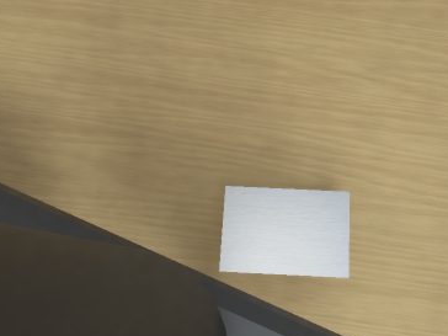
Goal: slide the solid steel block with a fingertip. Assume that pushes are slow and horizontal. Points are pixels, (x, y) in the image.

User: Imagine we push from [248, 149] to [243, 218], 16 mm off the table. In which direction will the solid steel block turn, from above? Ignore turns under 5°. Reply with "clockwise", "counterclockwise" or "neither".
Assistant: counterclockwise
